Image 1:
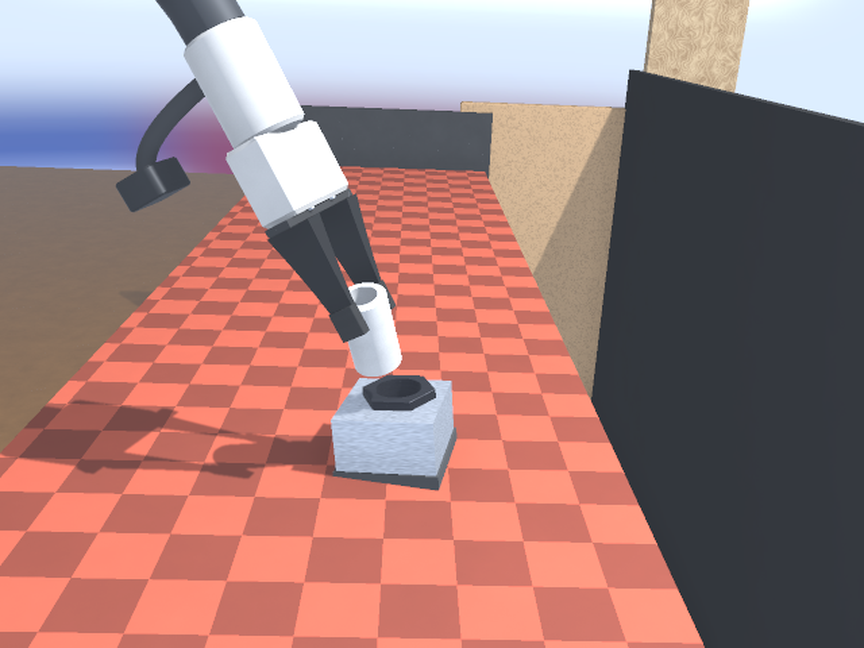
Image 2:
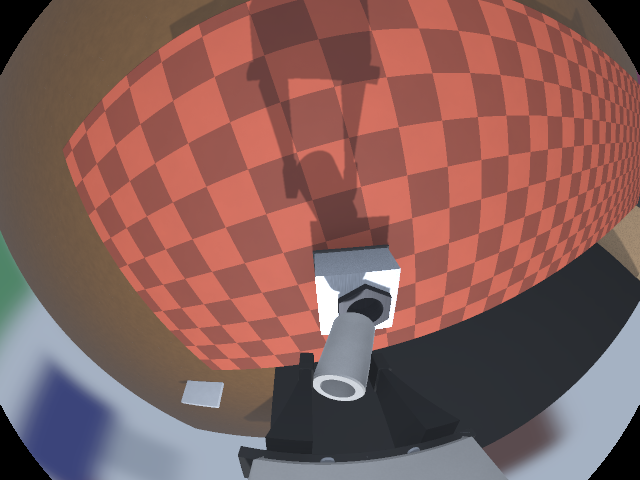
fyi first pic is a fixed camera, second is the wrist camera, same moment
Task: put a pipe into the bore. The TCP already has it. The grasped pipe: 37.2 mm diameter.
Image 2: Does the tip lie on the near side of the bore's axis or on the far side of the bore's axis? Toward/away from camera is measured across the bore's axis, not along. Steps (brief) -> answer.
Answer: Image 2: tip at x=353, y=328, bore at x=365, y=312
Image 1: tip at x=378, y=361, bore at x=398, y=387
Let g be the gap along the axis, d the offset away from image 2's camera, and s the offset to the right in image 2
s ≈ -13.8 mm
In image 2 it looks 11.1 mm out along the axis: 0.71 g + 0.71 d + 0.03 s = 11.1
In image 1 it looks -14.2 mm across the axis (right is positive): 1.0 d + 0.06 s = -14.2
Solving: g = 29.6 mm, d = -13.4 mm
Final answer: Near side
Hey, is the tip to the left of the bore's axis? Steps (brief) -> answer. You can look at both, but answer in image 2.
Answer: Tip at x=353, y=328, bore at x=365, y=312
Gap along the axis ≈ 29.6 mm
Pushed straight in, it lands at x=349, y=306
Its miss has a component of 14.1 px left
Scale that way ≈ 1.02 px/mm
Offset = 14.1 / 1.02 = 13.8 mm
Final answer: Yes
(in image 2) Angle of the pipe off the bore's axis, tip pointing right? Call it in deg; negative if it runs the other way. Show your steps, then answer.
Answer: Tip at x=353, y=328
50 mm back along its center line: x=341, y=375
If it were straight, that would be at x=363, y=377
The difference has a component of 20.4 px left
At about 1.42 px/mm, that's 20.4 / 1.42 = 14.4 mm
Its back end leans asin(14.4 / 50) = 17° that way, so its tip points right
Final answer: 17
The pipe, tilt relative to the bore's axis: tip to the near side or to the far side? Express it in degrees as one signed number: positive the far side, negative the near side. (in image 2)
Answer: 7
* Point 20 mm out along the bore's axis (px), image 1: x=396, y=364
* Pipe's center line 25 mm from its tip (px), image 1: x=371, y=335
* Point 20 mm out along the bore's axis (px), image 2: x=369, y=326
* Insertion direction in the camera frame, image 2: [-0.03, -0.42, 0.91]
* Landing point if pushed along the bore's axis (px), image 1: x=381, y=395
